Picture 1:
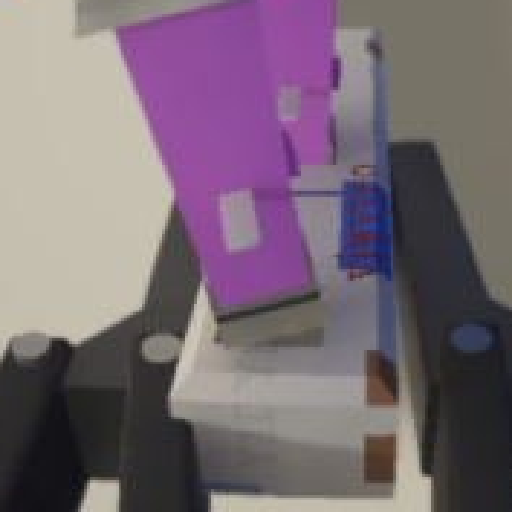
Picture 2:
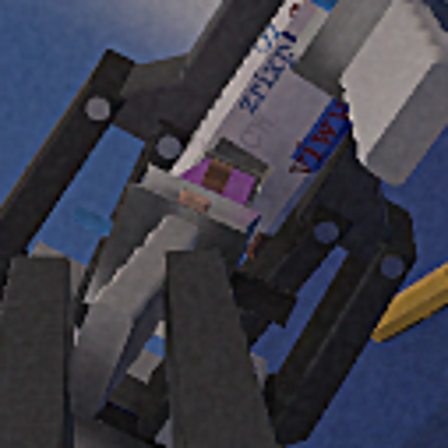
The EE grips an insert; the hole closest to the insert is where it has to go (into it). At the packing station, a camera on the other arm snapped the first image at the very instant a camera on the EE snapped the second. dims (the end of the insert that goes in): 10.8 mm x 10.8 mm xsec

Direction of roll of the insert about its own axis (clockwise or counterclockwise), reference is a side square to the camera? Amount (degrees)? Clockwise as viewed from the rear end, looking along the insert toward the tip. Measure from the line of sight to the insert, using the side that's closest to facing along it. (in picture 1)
2° clockwise
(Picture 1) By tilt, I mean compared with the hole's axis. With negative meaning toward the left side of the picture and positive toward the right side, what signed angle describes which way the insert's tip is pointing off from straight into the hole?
+11°
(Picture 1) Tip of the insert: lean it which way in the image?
Left
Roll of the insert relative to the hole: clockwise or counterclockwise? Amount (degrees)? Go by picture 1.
12° counterclockwise
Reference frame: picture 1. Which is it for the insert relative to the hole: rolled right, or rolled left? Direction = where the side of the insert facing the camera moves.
right
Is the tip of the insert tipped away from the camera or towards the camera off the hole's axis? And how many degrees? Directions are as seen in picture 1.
2° towards
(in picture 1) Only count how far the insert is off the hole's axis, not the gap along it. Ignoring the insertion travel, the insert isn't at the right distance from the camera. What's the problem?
It's too close to the camera.
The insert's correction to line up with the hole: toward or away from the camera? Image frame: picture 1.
Away
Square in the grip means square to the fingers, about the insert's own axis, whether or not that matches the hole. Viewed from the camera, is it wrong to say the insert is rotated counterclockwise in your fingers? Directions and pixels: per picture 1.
Yes
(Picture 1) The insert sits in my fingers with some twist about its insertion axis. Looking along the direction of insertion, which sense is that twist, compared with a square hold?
Clockwise
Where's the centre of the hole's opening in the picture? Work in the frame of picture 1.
[272, 314]
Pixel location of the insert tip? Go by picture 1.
[270, 310]
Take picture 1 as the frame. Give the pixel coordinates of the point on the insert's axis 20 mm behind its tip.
[223, 144]
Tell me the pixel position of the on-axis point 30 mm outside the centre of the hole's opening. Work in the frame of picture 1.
[260, 54]
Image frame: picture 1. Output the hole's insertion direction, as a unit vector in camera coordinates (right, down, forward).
[0.03, 0.95, 0.31]
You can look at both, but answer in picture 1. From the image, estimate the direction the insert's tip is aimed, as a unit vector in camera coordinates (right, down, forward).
[0.21, 0.93, 0.28]
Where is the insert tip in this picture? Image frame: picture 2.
[226, 187]
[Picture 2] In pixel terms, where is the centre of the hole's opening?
[231, 176]
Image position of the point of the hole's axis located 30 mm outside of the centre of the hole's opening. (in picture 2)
[225, 244]
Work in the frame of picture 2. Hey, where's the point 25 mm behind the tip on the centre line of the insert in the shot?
[197, 226]
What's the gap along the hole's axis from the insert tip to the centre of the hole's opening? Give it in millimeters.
2 mm
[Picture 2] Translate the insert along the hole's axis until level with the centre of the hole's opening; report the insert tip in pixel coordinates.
[226, 184]
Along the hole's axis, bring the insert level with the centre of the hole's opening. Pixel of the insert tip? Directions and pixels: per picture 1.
[271, 323]
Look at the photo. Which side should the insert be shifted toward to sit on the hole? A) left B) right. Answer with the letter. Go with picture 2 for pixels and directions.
B
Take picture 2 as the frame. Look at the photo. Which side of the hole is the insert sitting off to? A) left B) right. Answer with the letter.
A
